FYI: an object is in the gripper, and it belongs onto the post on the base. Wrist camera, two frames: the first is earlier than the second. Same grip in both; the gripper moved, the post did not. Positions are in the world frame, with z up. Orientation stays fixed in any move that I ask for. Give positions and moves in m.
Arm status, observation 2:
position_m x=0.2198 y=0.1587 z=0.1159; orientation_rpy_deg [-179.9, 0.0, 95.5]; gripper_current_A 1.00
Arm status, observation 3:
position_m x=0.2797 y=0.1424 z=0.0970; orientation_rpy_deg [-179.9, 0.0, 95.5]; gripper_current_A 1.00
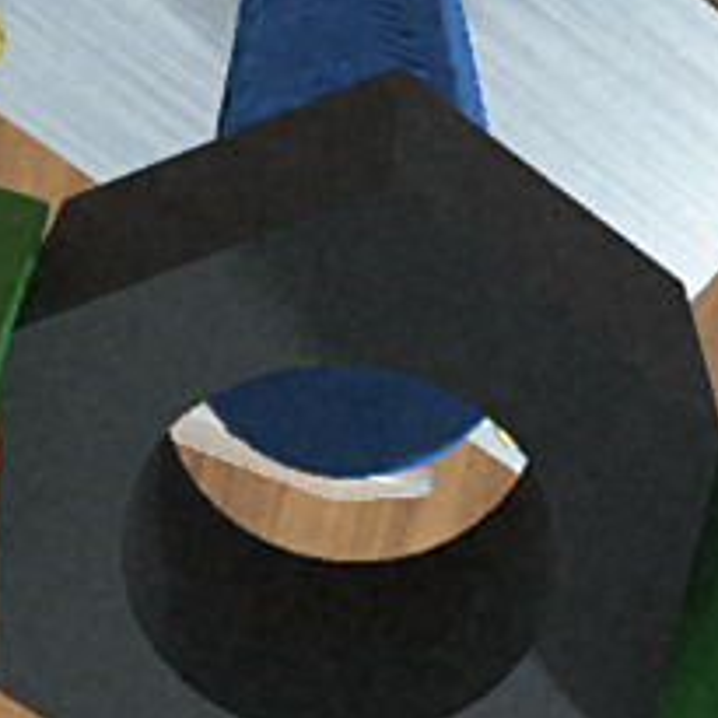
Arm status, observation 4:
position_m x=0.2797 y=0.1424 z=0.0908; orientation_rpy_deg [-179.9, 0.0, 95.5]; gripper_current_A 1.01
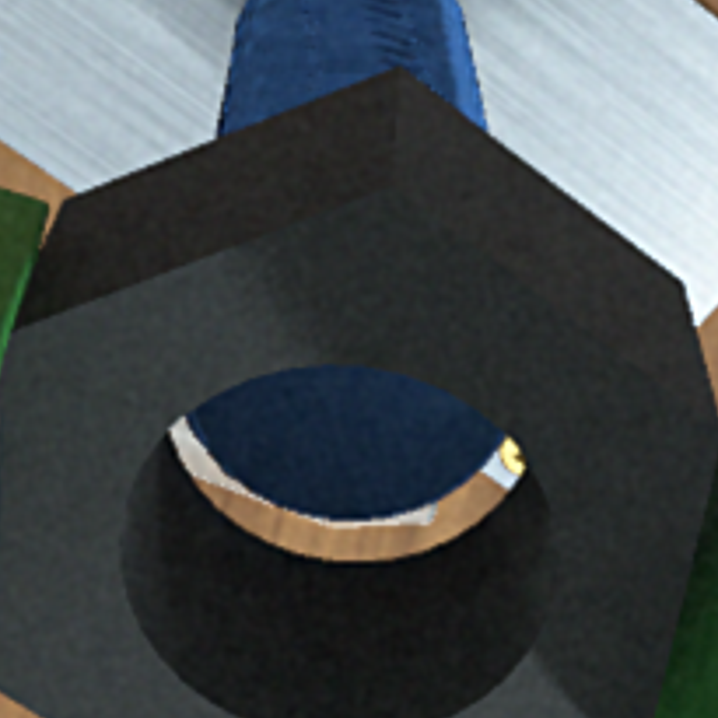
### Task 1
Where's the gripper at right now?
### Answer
x=0.2797 y=0.1424 z=0.0908
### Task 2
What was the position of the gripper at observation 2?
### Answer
x=0.2198 y=0.1587 z=0.1159
